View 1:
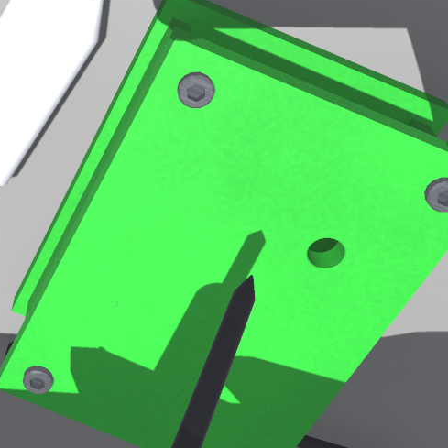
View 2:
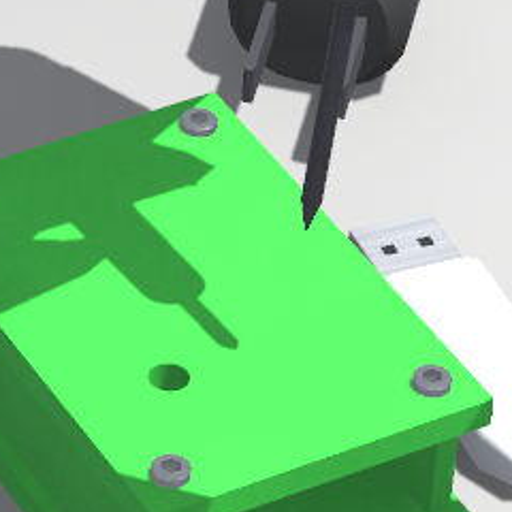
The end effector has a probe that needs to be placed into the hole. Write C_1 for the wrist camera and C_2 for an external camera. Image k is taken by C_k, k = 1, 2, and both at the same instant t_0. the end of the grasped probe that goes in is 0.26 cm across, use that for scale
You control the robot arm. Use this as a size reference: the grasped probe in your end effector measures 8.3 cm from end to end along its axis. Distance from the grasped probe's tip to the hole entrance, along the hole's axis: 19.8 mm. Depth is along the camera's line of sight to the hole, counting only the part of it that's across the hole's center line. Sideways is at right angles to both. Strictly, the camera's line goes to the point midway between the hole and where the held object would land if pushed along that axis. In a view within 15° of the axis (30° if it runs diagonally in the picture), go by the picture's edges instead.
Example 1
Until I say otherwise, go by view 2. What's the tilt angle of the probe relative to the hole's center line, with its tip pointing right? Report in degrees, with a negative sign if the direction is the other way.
-5.0

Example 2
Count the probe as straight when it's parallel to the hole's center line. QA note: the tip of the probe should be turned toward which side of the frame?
Right

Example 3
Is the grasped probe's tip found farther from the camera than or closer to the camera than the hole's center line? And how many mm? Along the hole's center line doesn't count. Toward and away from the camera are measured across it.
6.2 mm farther

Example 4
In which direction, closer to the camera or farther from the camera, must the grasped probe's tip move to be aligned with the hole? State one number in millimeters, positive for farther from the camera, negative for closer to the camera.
-6.2

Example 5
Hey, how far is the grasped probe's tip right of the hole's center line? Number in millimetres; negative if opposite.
15.0

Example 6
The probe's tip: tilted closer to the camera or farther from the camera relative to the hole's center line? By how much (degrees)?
19.8 degrees closer

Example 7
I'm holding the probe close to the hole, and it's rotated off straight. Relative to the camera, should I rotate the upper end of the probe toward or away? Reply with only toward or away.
toward
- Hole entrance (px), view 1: [326, 254]
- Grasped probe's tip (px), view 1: [251, 276]
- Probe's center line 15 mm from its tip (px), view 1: [218, 363]
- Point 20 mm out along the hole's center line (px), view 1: [358, 346]
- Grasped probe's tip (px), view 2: [306, 230]
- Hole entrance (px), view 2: [168, 376]
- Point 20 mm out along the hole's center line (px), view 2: [177, 250]
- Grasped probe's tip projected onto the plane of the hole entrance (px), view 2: [294, 354]
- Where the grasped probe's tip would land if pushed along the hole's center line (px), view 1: [235, 193]

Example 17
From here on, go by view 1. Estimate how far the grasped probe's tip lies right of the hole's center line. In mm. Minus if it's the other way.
-9.8

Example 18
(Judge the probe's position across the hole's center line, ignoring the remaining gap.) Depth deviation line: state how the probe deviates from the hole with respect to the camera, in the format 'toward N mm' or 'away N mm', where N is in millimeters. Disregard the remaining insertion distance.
toward 13.0 mm

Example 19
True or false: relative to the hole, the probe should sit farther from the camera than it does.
True
